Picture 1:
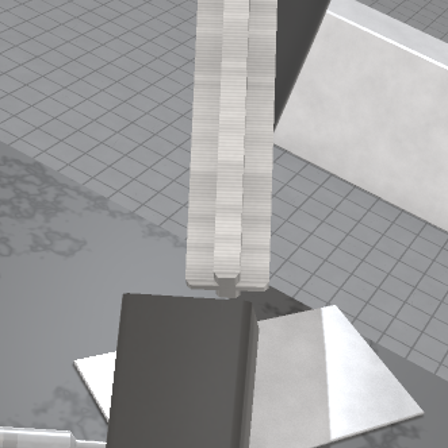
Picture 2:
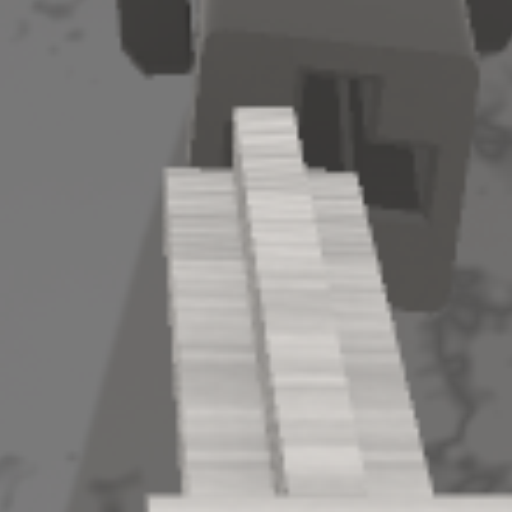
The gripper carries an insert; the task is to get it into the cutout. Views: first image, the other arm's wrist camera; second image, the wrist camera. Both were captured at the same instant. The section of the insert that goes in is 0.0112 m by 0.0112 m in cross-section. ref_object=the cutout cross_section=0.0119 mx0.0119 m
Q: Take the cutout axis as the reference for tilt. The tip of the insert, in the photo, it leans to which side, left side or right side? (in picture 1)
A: right

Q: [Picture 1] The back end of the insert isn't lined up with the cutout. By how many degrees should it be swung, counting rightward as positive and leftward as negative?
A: +3°

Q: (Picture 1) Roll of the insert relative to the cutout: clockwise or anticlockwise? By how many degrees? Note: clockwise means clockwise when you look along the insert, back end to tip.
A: anticlockwise, 4°
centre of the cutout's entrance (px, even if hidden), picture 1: (194, 313)
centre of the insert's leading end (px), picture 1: (227, 288)
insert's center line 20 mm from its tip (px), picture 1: (232, 149)
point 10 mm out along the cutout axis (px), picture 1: (201, 242)
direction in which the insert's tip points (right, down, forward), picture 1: [-0.03, 0.99, -0.16]
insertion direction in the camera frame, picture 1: [-0.09, 0.98, -0.16]
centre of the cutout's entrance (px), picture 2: (328, 173)
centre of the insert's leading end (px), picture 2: (259, 193)
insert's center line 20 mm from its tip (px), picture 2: (278, 317)
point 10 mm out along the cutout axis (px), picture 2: (331, 229)
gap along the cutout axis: 3.9 mm
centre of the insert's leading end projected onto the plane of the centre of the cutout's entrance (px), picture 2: (259, 172)
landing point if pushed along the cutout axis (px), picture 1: (224, 315)

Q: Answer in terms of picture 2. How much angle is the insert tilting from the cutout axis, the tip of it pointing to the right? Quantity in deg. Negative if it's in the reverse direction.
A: -3

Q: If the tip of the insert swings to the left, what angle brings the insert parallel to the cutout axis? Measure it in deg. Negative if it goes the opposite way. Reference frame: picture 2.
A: -3
